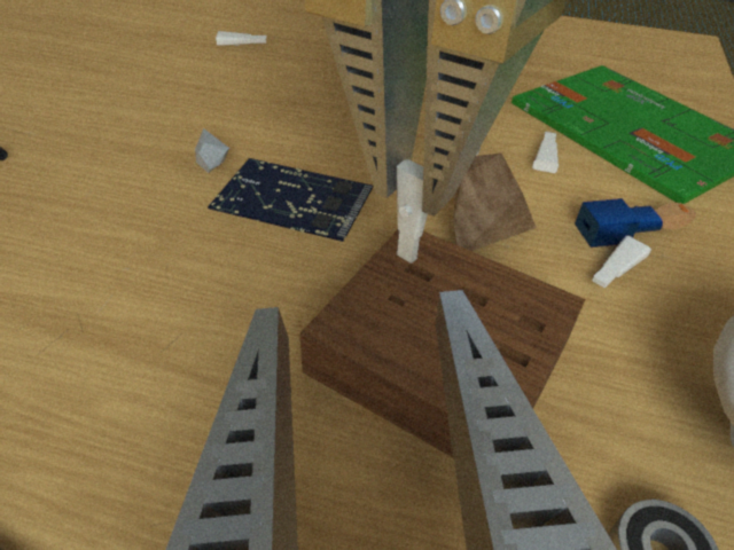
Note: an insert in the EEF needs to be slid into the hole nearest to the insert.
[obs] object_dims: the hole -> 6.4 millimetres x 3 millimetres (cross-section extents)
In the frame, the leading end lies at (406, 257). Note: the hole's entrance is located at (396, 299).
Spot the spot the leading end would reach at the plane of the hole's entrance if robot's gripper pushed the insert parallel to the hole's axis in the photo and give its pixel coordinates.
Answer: (401, 304)
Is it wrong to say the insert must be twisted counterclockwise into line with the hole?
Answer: No
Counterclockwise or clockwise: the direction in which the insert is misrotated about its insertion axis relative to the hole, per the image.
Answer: clockwise
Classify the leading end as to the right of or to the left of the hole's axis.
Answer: Right
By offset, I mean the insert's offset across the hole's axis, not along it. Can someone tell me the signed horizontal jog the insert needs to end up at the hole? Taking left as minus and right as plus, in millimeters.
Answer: -2 mm
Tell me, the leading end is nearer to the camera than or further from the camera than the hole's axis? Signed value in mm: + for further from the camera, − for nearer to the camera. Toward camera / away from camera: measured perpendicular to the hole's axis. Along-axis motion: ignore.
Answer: -2
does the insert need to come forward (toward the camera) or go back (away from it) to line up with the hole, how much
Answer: back, 2 mm
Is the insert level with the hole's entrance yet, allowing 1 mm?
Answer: No
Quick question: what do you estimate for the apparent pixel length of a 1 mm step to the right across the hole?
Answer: 2.7
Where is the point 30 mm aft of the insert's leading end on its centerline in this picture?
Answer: (415, 180)
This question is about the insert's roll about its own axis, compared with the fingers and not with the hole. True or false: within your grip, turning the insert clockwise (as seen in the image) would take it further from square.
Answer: True
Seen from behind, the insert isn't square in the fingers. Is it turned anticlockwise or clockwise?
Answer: clockwise
